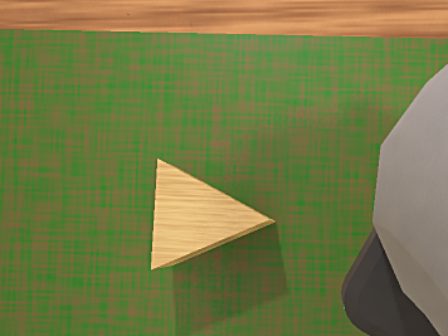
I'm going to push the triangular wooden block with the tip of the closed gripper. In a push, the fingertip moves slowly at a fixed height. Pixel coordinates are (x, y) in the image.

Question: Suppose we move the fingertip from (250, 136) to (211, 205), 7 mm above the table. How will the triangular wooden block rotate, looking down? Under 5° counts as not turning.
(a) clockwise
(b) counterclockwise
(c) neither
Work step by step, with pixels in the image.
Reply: In the image, it goes mostly down.
The center of mass is at (201, 217). Projected to the push's height, it's at (206, 218).
The push's line passes through the center of mass.
Pushing down, through the center of mass, slides it with almost no turn.
Answer: c
